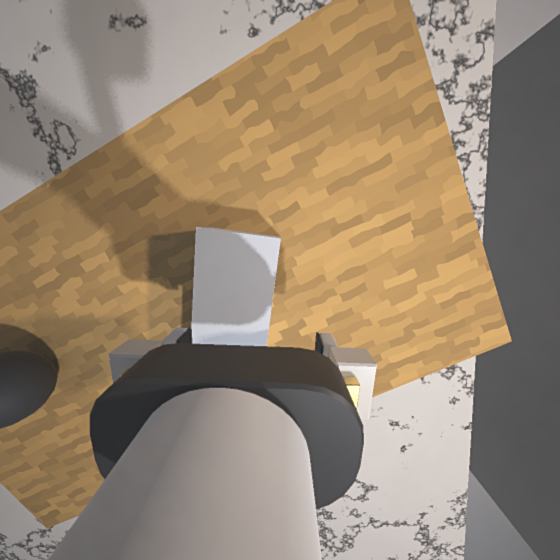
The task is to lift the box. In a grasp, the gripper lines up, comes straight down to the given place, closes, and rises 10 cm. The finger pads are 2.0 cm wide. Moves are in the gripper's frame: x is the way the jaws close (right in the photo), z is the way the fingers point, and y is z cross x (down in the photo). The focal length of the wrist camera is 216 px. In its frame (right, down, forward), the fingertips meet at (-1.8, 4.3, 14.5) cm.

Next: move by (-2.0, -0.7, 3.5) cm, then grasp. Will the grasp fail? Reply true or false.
false

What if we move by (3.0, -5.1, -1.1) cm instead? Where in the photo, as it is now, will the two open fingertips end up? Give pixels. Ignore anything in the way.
(232, 270) and (376, 276)

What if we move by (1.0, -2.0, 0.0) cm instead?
(206, 313) and (332, 318)

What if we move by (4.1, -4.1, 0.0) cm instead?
(254, 284) and (384, 289)

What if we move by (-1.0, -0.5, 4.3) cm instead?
(201, 310) and (296, 313)
